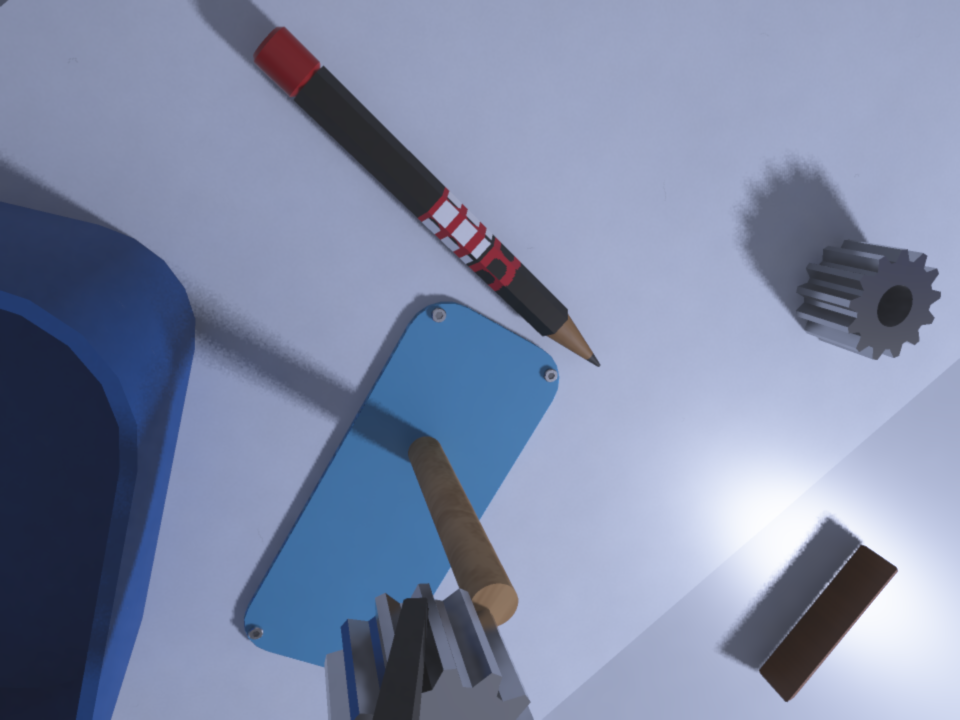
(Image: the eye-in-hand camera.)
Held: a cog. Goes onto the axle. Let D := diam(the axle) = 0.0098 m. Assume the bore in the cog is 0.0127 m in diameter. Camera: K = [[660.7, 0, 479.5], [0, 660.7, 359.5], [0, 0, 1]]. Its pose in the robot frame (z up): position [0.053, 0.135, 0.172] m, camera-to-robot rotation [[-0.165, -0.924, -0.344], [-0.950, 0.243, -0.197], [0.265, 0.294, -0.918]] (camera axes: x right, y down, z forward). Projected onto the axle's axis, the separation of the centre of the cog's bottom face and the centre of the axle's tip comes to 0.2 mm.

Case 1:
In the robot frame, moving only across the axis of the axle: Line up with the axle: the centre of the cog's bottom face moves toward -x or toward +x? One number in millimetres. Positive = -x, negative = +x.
-6.0

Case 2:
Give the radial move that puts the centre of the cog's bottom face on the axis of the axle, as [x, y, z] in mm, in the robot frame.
[6.0, -16.8, 0.0]

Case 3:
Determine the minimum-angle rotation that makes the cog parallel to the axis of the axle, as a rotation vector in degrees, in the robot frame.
[0, 0, 0]

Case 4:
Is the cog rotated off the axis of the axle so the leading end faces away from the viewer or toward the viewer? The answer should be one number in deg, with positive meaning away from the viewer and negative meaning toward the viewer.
0

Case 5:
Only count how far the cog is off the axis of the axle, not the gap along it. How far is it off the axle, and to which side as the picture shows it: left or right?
17.2 mm to the left

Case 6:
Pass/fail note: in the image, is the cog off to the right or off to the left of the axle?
Off to the left

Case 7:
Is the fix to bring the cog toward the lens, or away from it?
Toward the lens, 4.6 mm.
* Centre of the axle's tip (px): [493, 605]
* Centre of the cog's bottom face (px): [414, 660]
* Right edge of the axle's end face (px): [517, 596]
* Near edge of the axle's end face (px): [487, 585]
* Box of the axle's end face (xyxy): [469, 583, 518, 627]
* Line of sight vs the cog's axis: 43°
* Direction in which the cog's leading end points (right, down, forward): [-0.27, -0.29, 0.92]
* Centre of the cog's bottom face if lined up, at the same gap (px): [494, 606]
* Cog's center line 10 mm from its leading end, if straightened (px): [424, 700]
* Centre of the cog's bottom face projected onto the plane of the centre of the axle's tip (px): [414, 659]
